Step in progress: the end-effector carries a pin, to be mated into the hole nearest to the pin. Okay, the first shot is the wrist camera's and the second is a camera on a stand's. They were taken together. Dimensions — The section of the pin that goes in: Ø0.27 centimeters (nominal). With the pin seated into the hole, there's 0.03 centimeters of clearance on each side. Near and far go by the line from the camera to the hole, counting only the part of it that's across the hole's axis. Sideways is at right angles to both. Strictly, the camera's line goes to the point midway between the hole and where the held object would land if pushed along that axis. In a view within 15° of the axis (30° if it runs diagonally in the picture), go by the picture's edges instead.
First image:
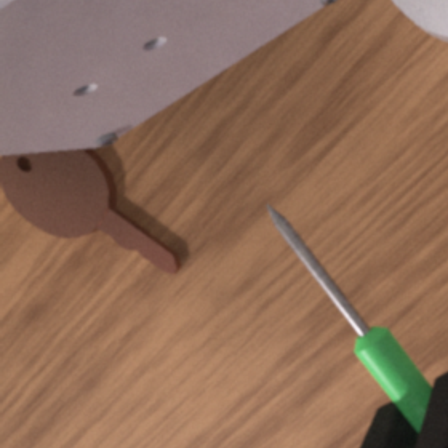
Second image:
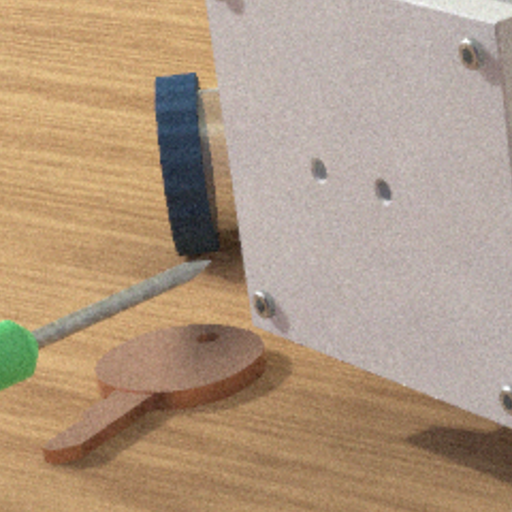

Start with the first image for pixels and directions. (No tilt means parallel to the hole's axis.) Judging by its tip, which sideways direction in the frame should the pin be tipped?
Right

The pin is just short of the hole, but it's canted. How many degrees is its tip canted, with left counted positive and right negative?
+4°
